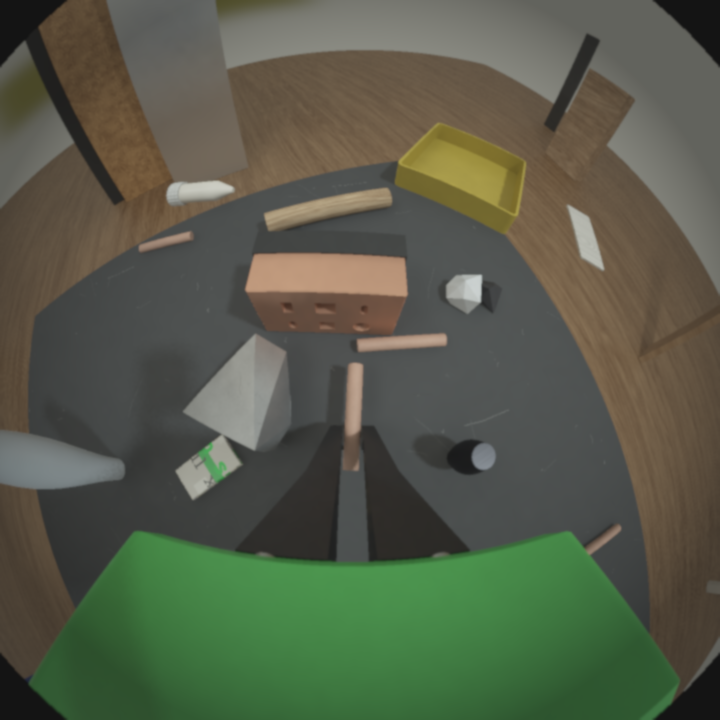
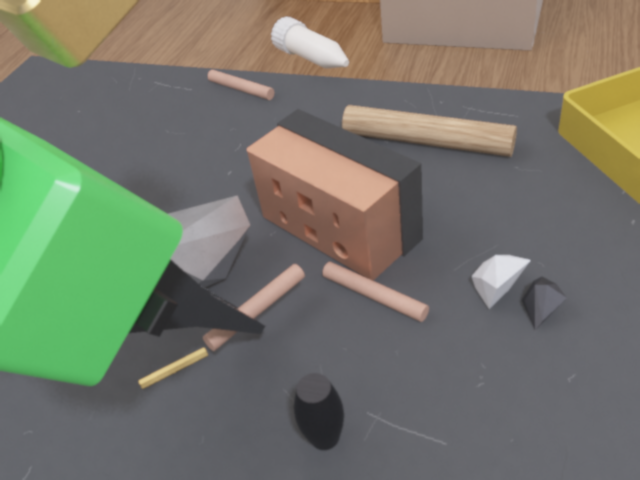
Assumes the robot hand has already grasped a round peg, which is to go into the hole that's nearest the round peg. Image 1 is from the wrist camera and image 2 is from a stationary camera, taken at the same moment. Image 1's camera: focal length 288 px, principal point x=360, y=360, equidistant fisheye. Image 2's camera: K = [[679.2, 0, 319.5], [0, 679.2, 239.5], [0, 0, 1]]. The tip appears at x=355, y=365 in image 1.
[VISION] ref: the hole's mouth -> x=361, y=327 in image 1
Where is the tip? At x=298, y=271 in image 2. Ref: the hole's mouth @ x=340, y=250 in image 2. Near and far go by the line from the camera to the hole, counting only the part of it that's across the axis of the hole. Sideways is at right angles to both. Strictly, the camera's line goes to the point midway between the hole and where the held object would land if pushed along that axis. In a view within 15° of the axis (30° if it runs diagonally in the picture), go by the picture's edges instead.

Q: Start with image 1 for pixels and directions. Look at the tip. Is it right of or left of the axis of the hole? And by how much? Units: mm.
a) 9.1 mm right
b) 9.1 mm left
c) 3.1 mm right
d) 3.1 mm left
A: d

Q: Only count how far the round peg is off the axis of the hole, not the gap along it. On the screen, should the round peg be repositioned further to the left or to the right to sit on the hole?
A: It should be repositioned further to the right.

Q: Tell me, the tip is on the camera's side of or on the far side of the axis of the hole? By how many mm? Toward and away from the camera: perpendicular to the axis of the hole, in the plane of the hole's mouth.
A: camera's side, 5.2 mm

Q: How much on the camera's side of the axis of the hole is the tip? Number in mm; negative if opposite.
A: 5.2
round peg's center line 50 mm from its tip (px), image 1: x=351, y=456
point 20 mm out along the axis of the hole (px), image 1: x=361, y=357
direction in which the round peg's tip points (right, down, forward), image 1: [0.04, -0.94, 0.34]
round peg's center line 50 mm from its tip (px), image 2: x=221, y=333
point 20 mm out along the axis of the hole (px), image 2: x=313, y=273
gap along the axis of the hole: 26.5 mm
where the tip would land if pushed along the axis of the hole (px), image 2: x=334, y=240
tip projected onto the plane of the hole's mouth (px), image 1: x=356, y=323
